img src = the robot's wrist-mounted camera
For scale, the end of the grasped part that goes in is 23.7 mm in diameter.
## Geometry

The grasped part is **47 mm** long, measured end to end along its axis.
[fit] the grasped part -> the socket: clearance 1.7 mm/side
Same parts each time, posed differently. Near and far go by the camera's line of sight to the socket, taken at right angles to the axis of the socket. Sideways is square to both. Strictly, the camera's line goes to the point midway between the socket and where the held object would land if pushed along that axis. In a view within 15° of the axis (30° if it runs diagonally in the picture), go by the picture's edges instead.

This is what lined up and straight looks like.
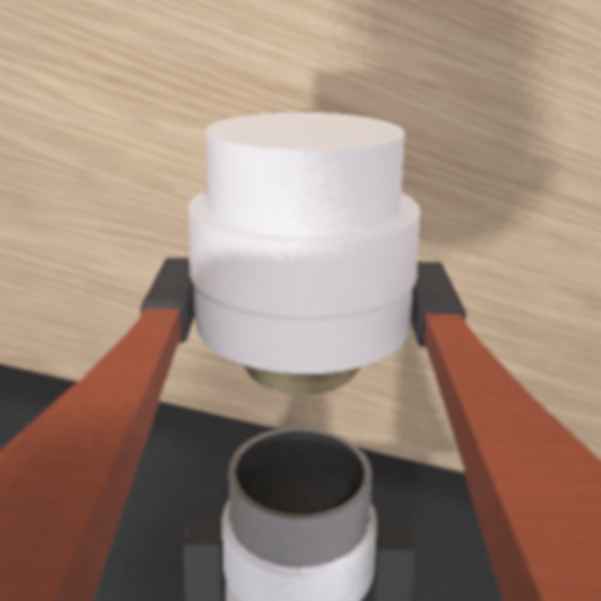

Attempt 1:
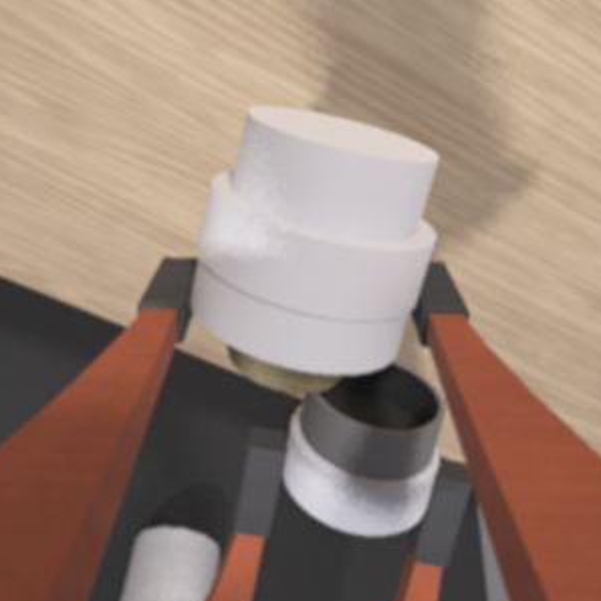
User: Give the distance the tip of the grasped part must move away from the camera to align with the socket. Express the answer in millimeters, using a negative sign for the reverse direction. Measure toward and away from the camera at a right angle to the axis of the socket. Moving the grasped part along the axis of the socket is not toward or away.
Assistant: 10.7
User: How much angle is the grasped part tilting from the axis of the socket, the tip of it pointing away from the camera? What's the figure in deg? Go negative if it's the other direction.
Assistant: -3
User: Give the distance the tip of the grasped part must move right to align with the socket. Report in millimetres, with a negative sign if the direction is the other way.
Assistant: 19.7
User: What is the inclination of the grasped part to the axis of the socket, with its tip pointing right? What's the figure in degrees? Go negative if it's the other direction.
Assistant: -3
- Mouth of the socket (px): (376, 390)

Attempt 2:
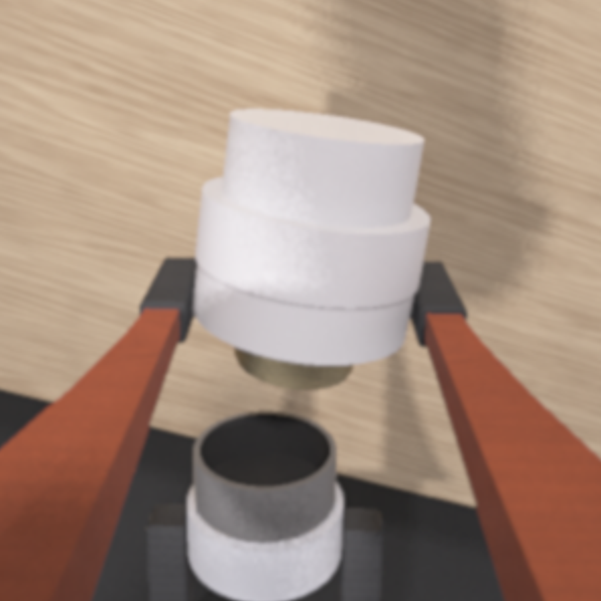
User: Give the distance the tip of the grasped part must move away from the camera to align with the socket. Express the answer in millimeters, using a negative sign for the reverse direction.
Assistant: 2.2
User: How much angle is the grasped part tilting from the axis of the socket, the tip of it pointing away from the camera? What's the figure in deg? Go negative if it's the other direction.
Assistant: 0
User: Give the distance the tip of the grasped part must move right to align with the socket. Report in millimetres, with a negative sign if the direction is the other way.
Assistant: -5.4
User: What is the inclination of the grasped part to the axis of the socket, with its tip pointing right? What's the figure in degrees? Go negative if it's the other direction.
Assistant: -7
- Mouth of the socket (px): (265, 446)

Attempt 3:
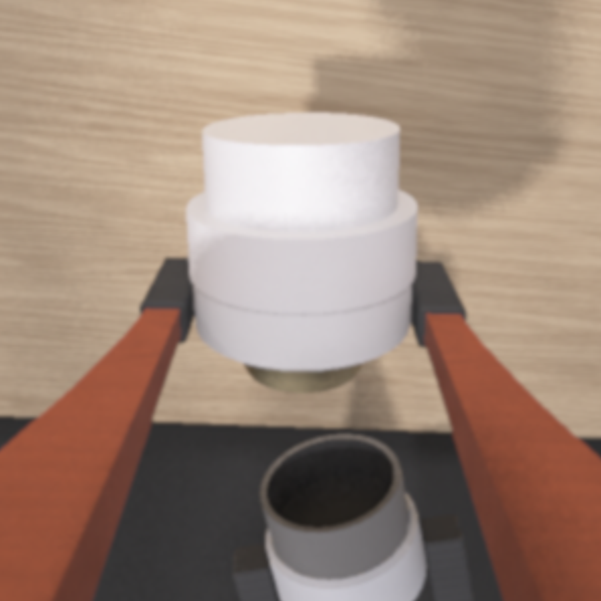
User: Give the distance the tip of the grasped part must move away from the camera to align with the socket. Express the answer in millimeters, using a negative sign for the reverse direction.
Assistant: -1.0
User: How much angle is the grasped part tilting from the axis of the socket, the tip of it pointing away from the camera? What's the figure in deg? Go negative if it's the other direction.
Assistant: 0
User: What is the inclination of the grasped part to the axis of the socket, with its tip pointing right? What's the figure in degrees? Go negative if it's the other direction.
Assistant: -11
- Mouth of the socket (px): (329, 479)

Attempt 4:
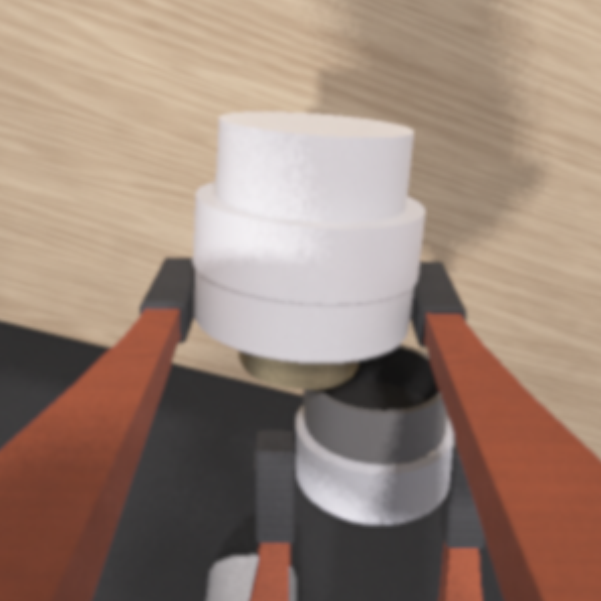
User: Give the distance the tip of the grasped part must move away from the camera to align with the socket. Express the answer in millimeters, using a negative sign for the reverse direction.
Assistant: 5.6
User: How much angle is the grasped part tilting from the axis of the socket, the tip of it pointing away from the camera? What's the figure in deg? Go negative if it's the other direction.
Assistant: -4
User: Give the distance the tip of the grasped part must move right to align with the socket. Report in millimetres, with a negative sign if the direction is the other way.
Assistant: 15.8
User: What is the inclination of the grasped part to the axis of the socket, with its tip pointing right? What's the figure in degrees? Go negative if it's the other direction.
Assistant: -3
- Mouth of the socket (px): (376, 373)

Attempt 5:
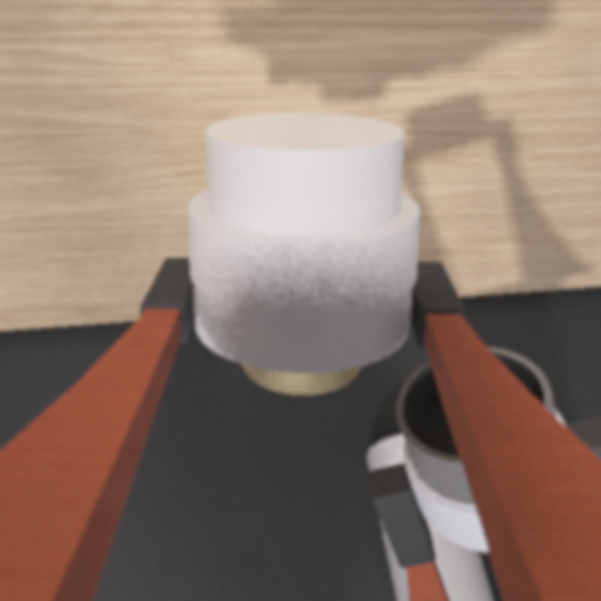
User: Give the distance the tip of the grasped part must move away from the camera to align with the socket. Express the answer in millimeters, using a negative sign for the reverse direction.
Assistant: -9.7
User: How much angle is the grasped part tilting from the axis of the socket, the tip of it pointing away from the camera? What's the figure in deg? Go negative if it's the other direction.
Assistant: -10
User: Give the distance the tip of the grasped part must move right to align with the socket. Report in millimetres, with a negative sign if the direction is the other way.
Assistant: 29.0
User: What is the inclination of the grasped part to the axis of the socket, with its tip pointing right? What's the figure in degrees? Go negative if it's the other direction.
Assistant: -19
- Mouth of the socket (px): (471, 400)

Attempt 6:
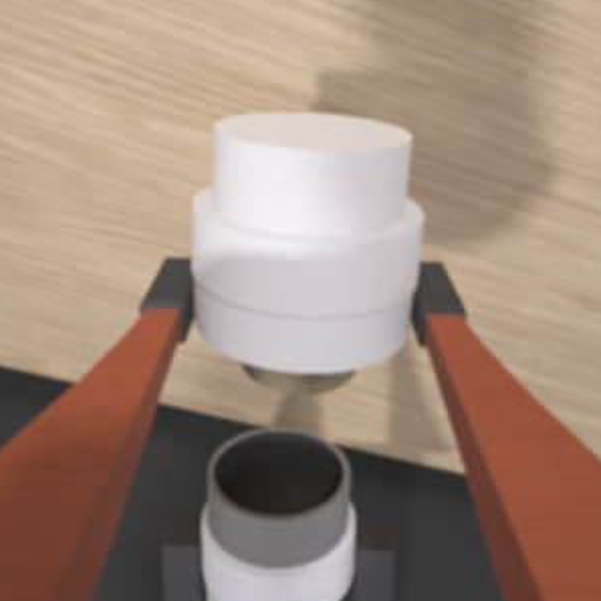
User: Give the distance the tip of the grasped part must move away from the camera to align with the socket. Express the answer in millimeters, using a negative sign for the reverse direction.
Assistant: -0.5
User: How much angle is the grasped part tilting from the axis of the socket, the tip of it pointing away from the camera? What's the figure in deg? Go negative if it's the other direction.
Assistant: 0
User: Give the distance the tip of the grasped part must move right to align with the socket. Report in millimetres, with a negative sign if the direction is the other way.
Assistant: -3.8
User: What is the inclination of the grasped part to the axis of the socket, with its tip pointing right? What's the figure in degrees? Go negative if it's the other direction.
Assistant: -2
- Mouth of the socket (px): (278, 469)

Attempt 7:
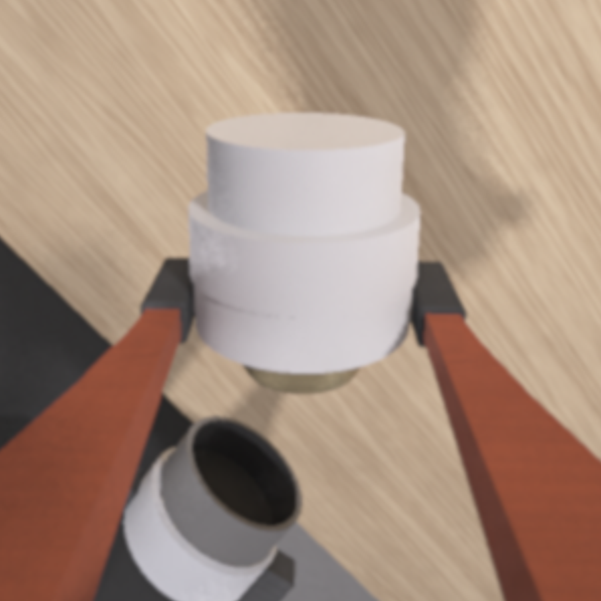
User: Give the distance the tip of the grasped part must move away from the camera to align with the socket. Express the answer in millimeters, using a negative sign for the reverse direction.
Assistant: 3.7
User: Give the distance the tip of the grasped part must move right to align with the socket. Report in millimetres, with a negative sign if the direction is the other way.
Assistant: 4.8
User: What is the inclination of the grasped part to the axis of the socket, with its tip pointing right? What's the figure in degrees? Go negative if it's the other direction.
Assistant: 33
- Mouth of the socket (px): (246, 469)
